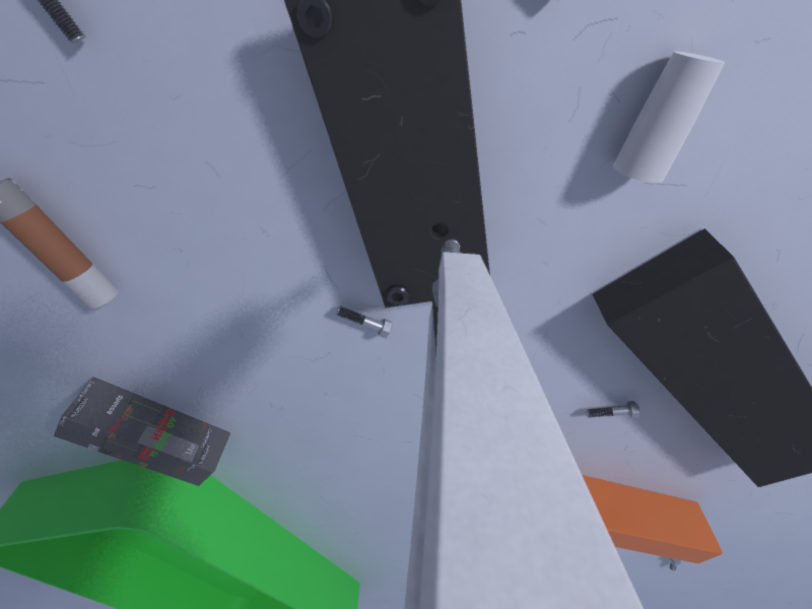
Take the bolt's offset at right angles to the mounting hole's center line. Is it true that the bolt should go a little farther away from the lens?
Yes
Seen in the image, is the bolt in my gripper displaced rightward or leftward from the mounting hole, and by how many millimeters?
Rightward, 2.6 mm
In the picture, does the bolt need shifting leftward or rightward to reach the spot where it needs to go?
It needs shifting leftward.
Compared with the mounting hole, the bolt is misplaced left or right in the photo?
Right
